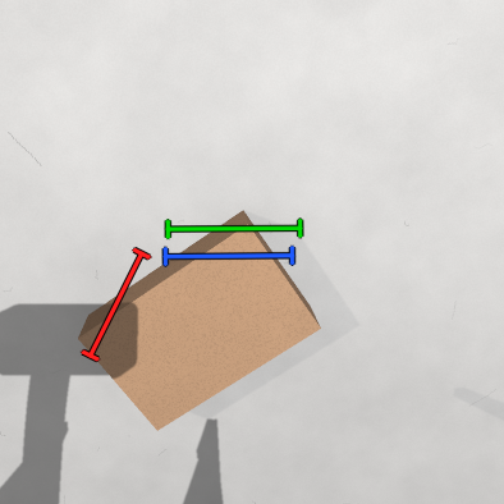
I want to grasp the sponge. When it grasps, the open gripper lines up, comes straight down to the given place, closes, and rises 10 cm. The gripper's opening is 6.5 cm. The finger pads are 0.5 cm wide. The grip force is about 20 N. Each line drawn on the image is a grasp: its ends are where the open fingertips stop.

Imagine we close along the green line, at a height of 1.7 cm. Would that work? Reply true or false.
false
